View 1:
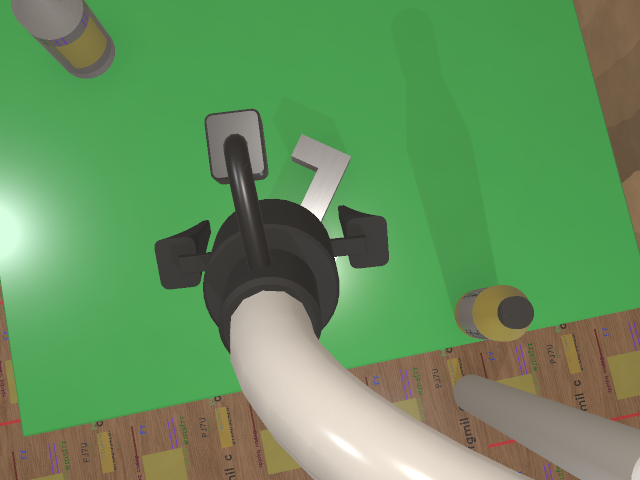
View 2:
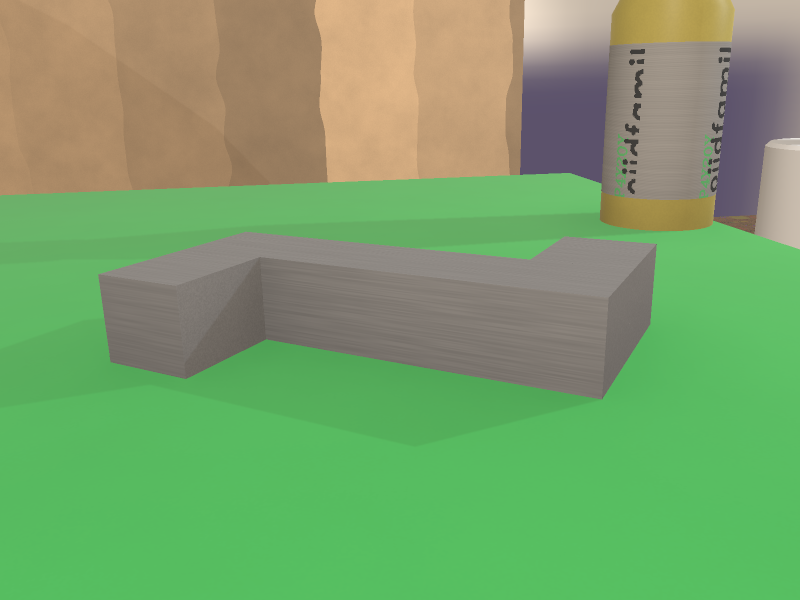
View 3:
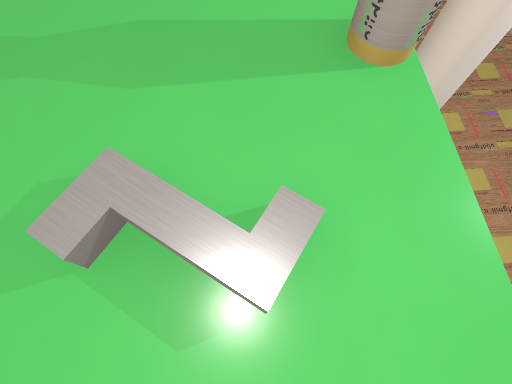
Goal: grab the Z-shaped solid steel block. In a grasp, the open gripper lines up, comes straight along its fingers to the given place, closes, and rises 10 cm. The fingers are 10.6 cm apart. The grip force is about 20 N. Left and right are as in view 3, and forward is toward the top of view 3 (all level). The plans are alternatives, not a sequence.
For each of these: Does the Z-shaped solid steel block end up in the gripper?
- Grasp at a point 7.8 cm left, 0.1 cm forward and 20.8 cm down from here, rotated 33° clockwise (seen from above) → No.
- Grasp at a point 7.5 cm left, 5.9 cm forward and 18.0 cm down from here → No.
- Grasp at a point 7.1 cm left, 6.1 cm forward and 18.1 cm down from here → No.
